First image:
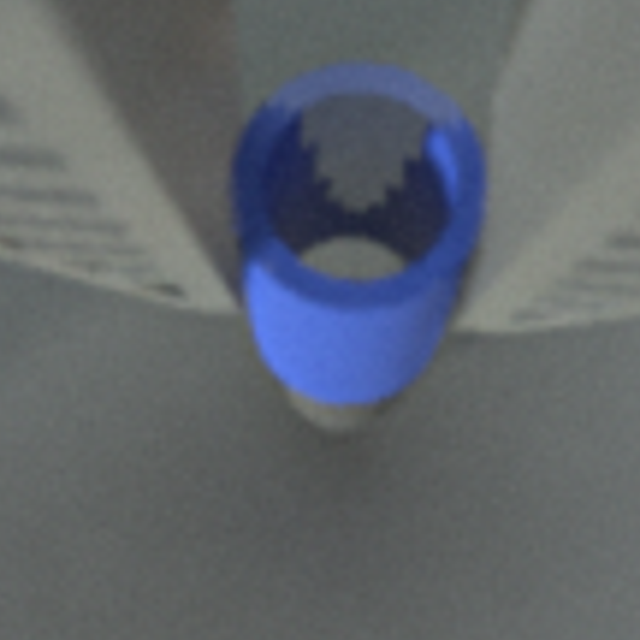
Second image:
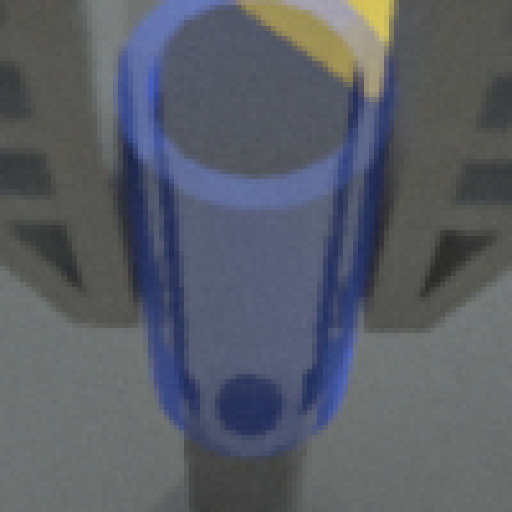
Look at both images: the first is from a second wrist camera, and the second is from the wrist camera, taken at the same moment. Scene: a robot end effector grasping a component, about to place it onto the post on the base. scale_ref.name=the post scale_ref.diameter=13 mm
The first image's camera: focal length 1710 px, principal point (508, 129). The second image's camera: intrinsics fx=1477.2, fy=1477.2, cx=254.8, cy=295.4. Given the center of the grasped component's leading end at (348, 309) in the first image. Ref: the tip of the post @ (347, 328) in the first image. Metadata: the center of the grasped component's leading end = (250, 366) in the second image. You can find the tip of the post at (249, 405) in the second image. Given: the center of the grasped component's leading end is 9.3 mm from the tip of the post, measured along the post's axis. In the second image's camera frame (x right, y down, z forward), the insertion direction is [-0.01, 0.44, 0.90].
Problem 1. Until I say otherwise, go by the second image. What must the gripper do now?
It's lined up and straight, so push it straight on.
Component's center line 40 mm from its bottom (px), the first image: (357, 199)
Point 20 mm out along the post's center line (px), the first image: (350, 285)
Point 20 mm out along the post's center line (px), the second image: (251, 314)
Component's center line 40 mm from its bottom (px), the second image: (255, 121)
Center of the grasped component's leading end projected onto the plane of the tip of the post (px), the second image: (249, 405)
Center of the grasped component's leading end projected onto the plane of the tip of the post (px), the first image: (347, 328)
